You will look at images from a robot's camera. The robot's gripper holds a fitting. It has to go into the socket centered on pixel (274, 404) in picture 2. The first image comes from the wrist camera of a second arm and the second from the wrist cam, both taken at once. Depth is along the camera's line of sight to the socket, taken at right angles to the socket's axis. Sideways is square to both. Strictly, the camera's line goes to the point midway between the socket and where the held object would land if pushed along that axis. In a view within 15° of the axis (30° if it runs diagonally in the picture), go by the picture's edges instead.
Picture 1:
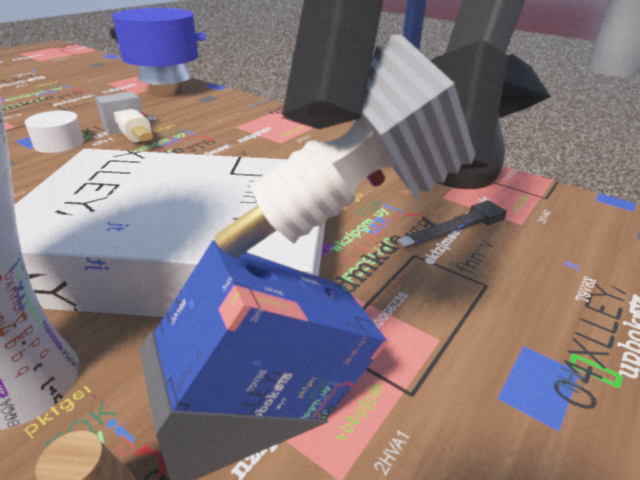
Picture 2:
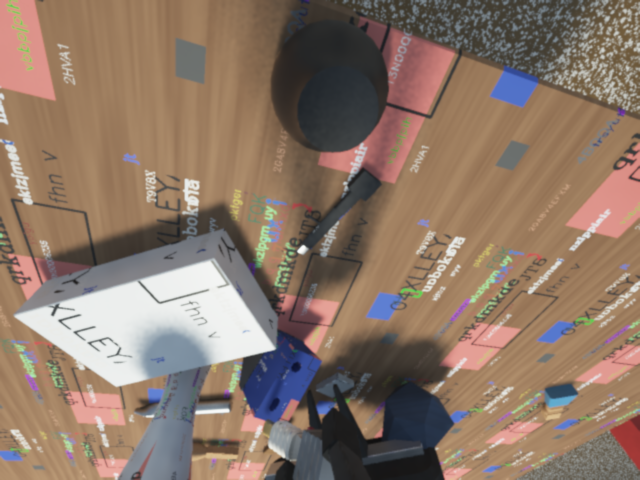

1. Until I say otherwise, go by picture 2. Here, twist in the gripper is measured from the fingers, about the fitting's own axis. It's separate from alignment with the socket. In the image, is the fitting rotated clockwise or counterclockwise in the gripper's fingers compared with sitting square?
counterclockwise

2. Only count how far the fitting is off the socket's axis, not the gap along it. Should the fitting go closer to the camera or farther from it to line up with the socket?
Closer

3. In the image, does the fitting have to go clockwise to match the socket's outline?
Yes.

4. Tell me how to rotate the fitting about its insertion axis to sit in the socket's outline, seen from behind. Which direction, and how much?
Clockwise, 8 degrees

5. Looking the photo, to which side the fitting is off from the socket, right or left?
Left

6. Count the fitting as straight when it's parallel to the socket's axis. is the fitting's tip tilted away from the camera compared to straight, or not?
yes

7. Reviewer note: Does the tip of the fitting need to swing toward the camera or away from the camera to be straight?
The tip needs to swing 2° toward the camera.

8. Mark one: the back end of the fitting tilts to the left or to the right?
right

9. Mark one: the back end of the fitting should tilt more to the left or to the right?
left
